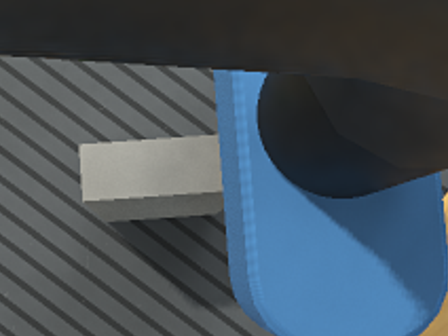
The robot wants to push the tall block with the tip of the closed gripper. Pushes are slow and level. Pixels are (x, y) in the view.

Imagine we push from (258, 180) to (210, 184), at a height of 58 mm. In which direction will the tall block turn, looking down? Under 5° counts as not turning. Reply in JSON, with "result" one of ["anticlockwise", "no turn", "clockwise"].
{"result": "no turn"}
